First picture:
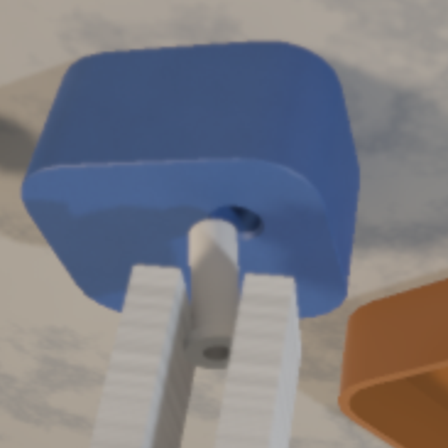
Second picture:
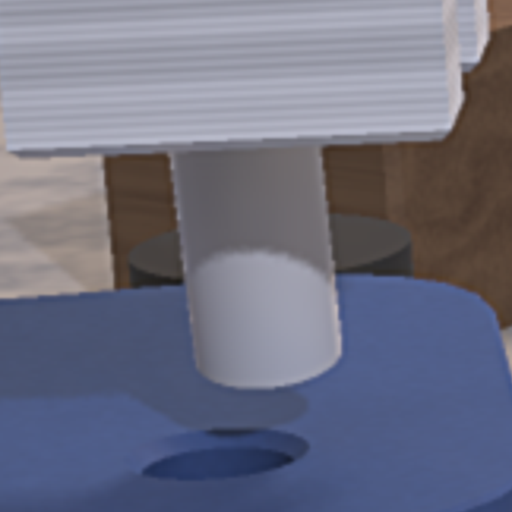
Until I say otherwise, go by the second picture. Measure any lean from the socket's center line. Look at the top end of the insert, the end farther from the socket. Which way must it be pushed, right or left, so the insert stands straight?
Right
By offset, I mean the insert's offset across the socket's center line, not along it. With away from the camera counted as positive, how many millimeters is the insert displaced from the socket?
2.4 mm
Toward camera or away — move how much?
2.4 mm toward the camera.
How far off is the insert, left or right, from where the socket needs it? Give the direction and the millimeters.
3.1 mm right
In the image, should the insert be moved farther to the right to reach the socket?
No
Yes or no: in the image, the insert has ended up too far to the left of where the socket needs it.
No
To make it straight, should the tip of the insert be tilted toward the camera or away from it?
The tip should be tilted 12° toward the camera.
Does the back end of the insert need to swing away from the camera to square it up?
Yes
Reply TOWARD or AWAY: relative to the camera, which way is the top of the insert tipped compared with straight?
TOWARD
